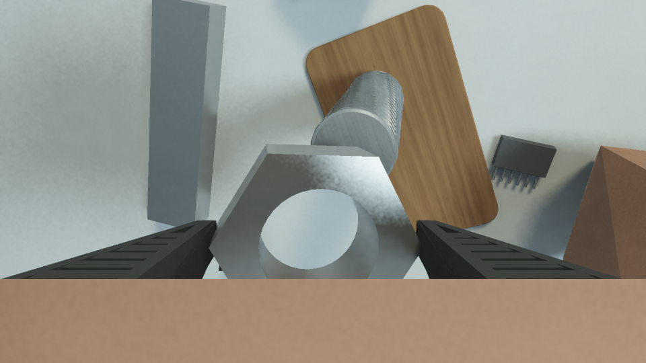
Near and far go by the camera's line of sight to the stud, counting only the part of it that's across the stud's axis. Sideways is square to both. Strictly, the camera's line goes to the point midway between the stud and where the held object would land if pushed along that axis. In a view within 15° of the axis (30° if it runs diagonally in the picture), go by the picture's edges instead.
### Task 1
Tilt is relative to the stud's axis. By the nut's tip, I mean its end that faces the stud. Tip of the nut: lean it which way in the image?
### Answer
Right
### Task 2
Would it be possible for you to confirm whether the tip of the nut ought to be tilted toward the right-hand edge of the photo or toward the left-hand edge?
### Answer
It ought to be tilted toward the right-hand edge.
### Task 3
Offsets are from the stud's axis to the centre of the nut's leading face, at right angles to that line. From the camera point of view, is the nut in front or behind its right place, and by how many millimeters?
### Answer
Behind, 16.1 mm
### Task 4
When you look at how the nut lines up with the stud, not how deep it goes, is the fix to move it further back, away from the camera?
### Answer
No
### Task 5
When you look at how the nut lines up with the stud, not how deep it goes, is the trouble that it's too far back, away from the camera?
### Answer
Yes
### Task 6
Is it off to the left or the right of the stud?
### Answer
left
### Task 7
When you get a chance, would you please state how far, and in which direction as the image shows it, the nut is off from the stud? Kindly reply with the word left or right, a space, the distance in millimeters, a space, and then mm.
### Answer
left 2.7 mm
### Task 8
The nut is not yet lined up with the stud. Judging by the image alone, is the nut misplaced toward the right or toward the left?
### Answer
Toward the left
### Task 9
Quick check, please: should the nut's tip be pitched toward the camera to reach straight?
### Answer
Yes
